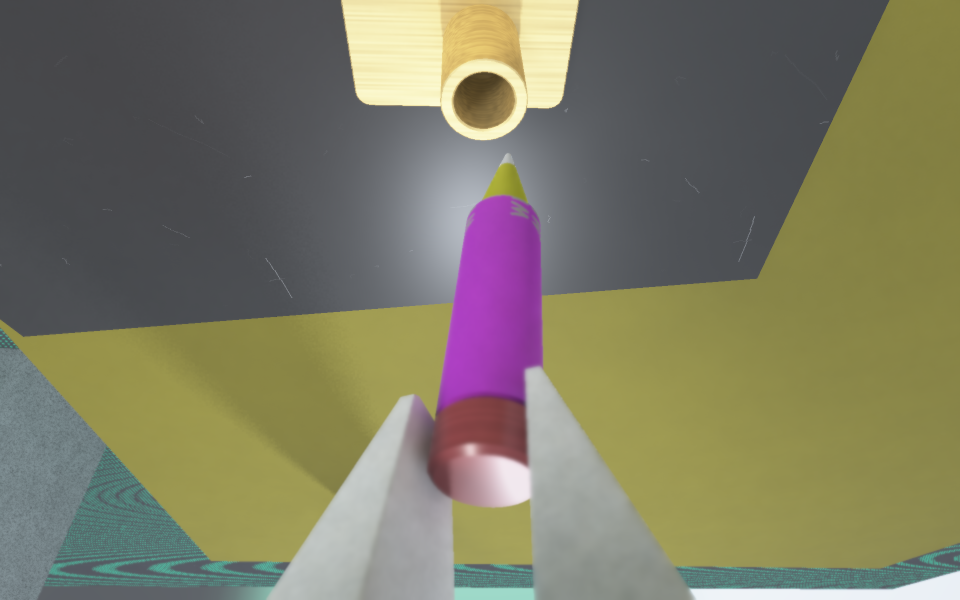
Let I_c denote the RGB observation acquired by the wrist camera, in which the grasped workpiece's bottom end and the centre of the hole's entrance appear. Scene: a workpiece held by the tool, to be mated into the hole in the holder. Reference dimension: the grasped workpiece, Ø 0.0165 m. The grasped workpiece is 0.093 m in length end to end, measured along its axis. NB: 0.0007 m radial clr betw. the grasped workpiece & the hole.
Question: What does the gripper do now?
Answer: Swing the workpiece's tail end 4.9 degrees right and 7.9 degrees to the far side, pivoting on its leading end. Shift the workpiece 5.5 mm left and 3.0 mm to the near side. Then guide it straight in.
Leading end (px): (508, 156)
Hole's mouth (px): (484, 102)
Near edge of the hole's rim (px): (481, 73)
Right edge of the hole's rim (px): (514, 99)
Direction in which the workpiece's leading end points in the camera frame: [0.07, -0.68, 0.73]
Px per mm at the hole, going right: 3.4
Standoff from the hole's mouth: 22.5 mm
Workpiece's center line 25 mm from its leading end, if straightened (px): (514, 219)
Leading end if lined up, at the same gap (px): (486, 148)
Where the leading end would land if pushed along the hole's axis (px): (503, 110)
